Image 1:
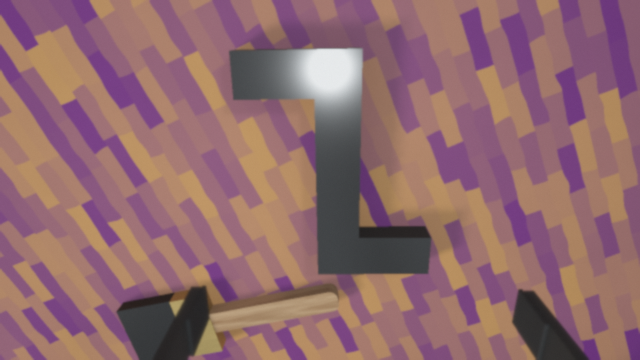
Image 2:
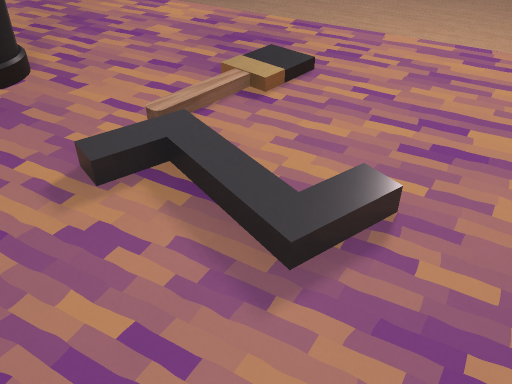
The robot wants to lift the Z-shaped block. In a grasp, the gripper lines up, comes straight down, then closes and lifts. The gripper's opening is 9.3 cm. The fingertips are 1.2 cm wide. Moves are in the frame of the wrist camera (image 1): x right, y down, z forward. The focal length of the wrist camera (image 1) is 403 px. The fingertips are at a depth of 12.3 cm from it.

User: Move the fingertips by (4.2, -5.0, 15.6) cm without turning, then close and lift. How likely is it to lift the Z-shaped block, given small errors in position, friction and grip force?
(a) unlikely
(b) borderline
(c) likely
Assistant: a

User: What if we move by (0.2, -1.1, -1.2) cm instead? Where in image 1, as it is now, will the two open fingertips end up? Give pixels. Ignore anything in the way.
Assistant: (203, 274) and (542, 277)

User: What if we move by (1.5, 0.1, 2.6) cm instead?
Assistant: (267, 281) and (520, 284)
